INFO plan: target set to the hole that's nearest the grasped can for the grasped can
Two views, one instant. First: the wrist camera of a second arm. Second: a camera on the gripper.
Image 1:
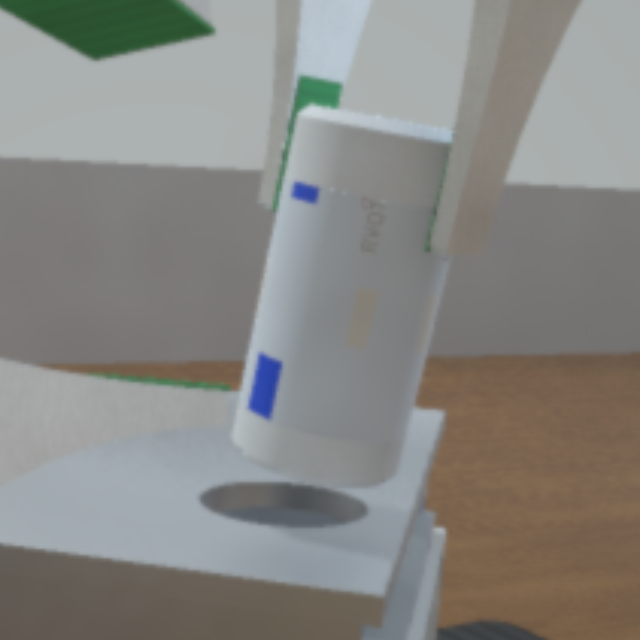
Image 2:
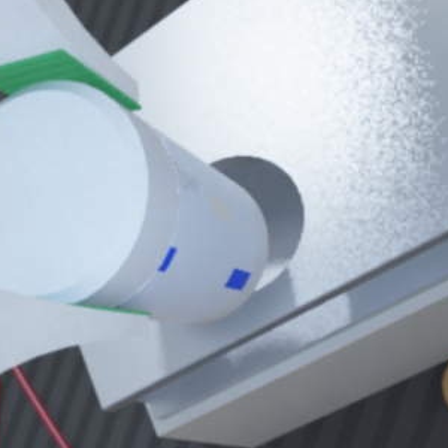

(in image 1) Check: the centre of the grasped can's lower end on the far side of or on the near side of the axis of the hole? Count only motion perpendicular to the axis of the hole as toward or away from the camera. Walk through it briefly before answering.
Image 1: leading end at [312, 461], hole at [283, 503]
Image 2: leading end at [197, 250], hole at [230, 225]
Let g be the gap along the axis, d the offset away from image 1's camera, and s the offset to the right in image 1
s ≈ 5.2 mm
In image 1 it looks 8.8 mm out along the axis: 0.97 g + 0.26 d = 8.8
In image 2 it looks 8.9 mm across the axis (down is positive): -0.99 d + 0.17 s = 8.9
Solving: g = 11.2 mm, d = -8.1 mm
=> near side

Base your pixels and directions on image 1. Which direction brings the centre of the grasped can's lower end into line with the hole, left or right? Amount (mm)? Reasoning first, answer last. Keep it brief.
Leading end at [312, 461], hole at [283, 503]
Gap along the axis ≈ 11.3 mm
Pushed straight in, it lands at [308, 515]
Its miss has a component of 25.7 px right
Scale that way ≈ 4.9 px/mm
Offset = 25.7 / 4.9 = 5.2 mm
=> 5.2 mm left

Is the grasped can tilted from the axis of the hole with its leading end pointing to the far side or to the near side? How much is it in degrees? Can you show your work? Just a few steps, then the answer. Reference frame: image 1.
If it were straight, the grasped can would be seen about 77° from end-on
It's seen about 73° from end-on
Its tail end leans 77 - 73 = 4° to the near side, so its leading end points to the far side
=> 4° to the far side

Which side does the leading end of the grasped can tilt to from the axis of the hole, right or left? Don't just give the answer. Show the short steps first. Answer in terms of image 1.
Leading end at [312, 461]
50 mm back along its center line: [368, 212]
If it were straight, that would be at [330, 207]
The difference has a component of 37.5 px right
At about 5.33 px/mm, that's 37.5 / 5.33 = 7.0 mm
Its tail end leans asin(7.0 / 50) = 8° that way, so its leading end points left
=> left

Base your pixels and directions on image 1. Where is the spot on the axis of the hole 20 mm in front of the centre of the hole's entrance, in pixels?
[289, 409]

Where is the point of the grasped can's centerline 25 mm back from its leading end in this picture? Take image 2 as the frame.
[153, 234]

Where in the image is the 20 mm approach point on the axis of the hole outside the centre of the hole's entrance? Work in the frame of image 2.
[200, 197]

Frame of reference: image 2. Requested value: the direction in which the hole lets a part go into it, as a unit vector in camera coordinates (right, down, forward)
[0.47, 0.17, 0.87]

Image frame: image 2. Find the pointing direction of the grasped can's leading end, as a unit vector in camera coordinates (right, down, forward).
[0.46, 0.01, 0.89]

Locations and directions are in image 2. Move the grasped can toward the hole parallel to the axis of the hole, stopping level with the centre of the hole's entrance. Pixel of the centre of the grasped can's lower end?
[214, 263]

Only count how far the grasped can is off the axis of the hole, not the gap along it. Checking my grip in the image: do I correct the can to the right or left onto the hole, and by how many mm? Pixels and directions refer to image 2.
Right, 4.2 mm

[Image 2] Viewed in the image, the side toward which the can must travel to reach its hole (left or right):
Right
